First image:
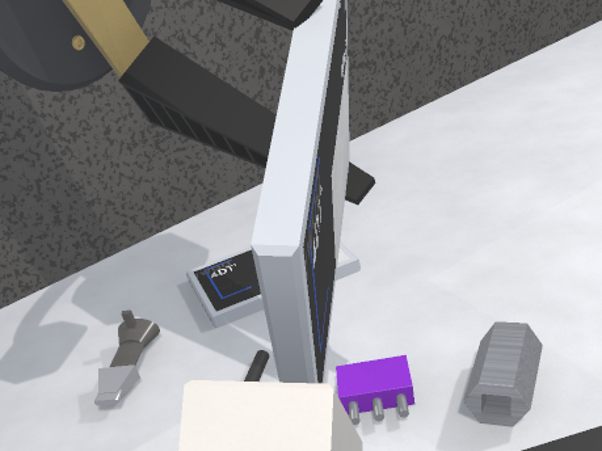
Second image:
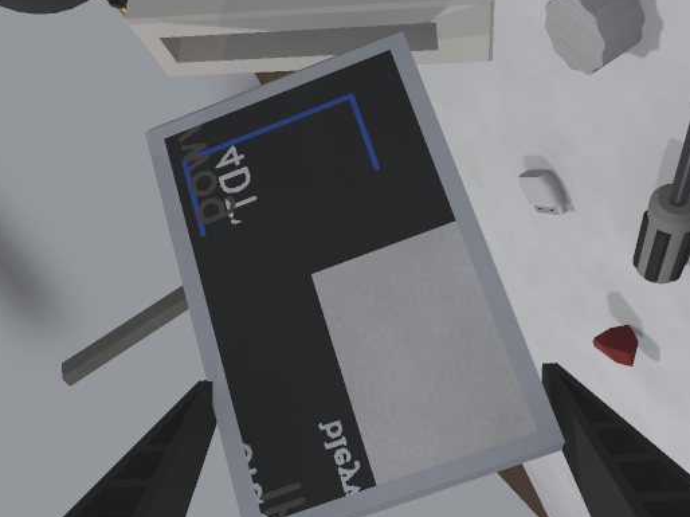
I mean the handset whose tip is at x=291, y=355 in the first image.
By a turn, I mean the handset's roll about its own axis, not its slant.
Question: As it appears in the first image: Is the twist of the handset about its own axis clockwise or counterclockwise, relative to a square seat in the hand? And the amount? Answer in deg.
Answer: Clockwise, 9°
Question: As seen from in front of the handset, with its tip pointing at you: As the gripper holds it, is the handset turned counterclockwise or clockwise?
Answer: Clockwise
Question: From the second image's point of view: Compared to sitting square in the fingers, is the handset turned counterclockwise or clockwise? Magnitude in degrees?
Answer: Counterclockwise, 9°
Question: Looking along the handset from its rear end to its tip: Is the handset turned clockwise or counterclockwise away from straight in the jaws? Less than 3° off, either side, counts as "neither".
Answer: Counterclockwise
